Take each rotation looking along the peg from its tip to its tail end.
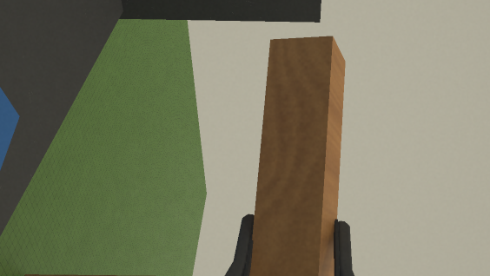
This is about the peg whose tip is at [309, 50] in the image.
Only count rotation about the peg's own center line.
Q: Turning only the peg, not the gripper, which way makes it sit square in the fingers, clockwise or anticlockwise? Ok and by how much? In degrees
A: anticlockwise, 16 degrees
